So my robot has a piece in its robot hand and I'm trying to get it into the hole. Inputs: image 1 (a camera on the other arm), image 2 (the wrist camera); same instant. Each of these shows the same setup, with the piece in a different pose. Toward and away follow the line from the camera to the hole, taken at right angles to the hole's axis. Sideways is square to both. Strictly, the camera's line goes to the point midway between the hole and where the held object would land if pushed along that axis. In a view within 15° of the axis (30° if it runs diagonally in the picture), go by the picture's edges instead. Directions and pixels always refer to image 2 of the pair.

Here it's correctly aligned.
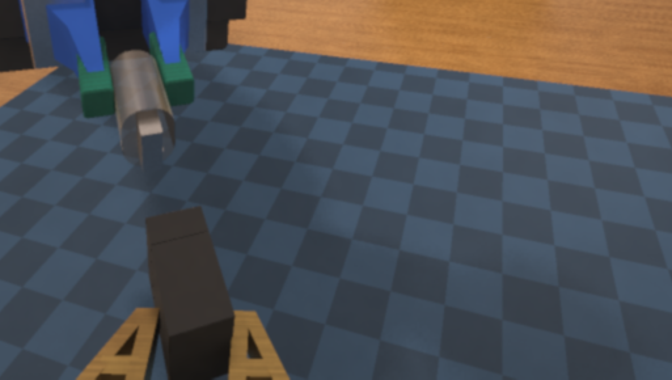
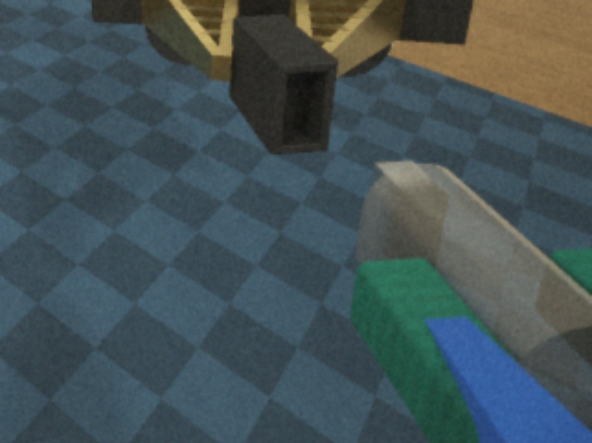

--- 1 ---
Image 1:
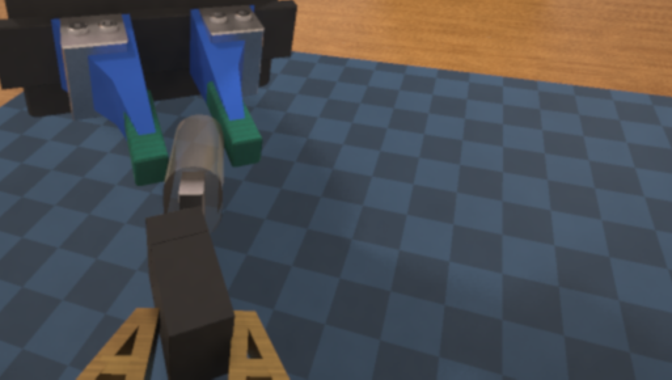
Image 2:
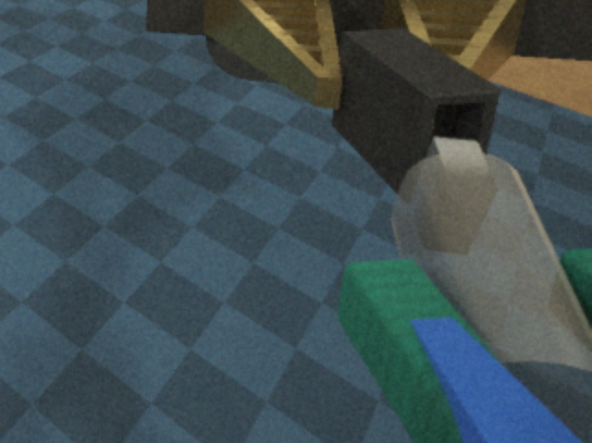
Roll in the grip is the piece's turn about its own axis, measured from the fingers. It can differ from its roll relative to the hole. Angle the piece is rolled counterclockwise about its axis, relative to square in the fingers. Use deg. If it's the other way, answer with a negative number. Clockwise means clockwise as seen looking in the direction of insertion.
2.1
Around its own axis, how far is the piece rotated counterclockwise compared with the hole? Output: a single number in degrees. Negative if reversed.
0.0
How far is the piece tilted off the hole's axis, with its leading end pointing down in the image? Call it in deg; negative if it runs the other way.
-21.7
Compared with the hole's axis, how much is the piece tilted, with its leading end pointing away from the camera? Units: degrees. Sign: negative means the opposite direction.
2.3
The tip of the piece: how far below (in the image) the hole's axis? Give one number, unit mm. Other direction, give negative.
3
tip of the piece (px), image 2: [441, 170]
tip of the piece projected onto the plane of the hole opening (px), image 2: [421, 152]

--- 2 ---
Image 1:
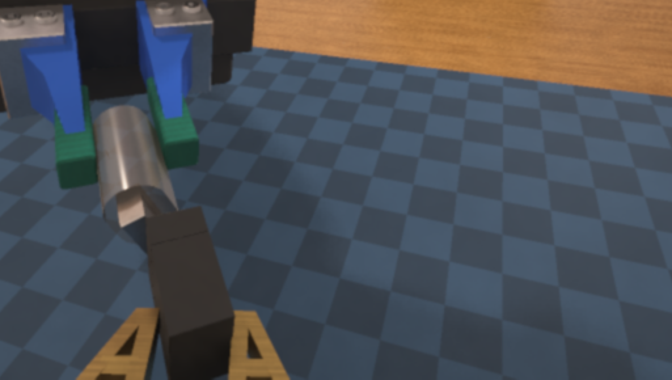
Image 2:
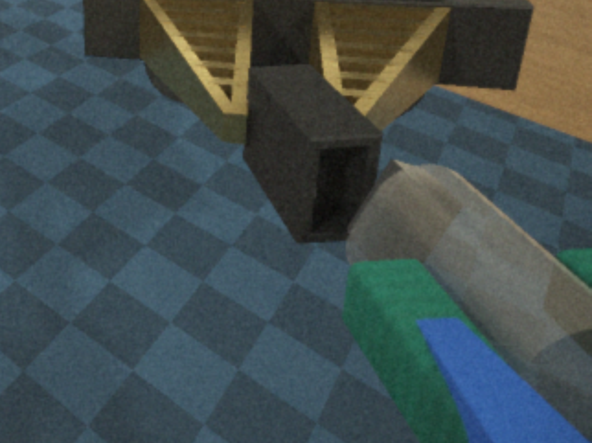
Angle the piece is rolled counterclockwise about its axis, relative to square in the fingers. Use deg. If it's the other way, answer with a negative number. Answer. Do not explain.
-22.9
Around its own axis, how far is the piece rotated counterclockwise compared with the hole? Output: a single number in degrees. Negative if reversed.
-22.9
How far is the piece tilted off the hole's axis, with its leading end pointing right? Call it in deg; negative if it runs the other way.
0.0
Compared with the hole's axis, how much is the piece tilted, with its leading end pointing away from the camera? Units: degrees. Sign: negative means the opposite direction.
0.0
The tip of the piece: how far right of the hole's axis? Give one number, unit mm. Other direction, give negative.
4
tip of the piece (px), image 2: [383, 199]
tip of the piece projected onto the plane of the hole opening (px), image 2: [374, 189]

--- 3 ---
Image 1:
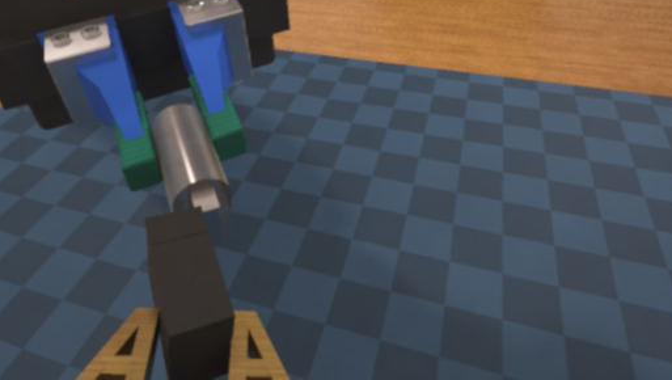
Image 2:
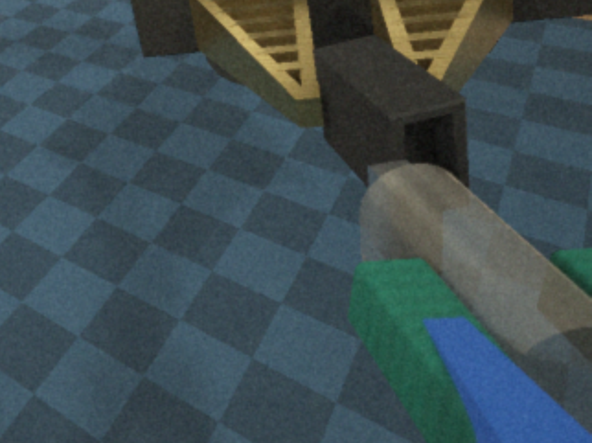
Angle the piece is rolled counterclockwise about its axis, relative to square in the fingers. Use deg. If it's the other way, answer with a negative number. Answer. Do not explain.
8.3
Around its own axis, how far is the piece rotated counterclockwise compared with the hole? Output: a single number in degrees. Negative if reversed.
-3.6
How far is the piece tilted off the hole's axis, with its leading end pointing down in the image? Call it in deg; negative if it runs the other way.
0.0
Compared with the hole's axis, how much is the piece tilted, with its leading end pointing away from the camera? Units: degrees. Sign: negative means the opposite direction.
0.0
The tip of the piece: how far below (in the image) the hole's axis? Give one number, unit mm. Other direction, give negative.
8
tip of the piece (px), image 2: [386, 198]
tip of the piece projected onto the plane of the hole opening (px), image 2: [377, 188]

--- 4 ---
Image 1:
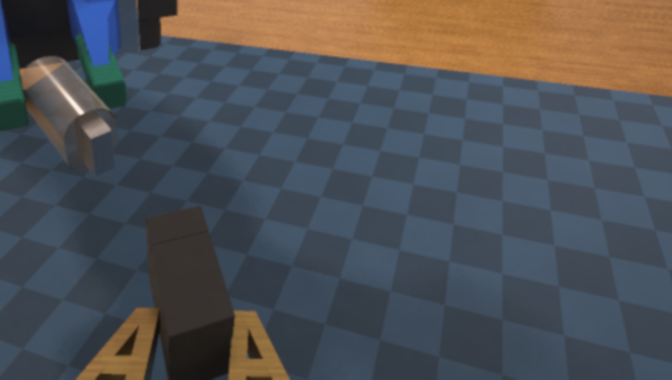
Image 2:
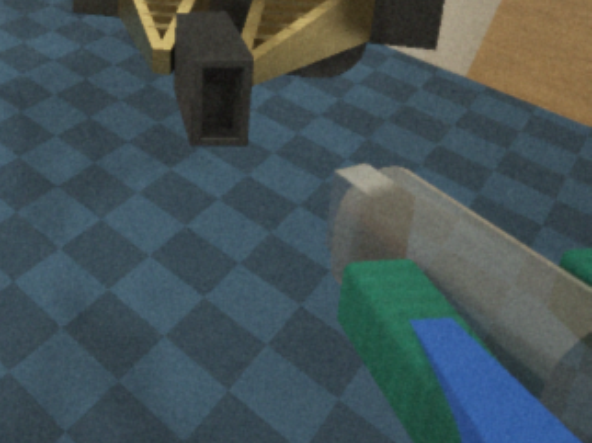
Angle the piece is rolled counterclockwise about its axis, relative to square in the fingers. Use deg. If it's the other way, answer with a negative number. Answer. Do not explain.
0.1
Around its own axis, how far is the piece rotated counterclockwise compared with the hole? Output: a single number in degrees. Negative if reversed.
0.0
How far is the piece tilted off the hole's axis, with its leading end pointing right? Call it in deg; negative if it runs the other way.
-19.0
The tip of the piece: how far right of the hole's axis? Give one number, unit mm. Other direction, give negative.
10
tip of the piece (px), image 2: [343, 204]
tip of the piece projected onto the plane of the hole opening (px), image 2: [283, 104]

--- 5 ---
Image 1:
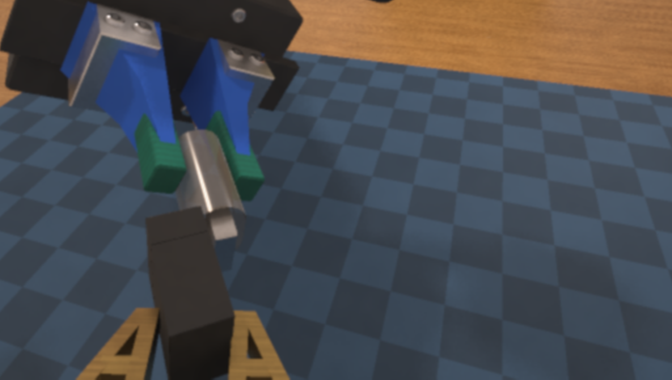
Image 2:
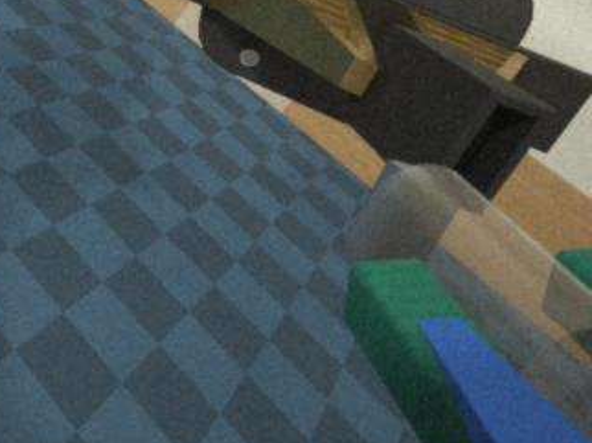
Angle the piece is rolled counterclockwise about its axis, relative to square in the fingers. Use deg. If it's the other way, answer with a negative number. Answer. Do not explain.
-20.3
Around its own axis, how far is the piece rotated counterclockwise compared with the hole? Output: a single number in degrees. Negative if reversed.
3.1
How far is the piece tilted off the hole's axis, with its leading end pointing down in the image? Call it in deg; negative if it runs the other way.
0.2
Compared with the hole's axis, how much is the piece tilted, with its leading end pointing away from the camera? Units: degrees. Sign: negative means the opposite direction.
1.4
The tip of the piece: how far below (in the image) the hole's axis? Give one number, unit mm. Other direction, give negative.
14
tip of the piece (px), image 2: [383, 199]
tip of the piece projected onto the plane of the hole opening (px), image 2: [379, 194]
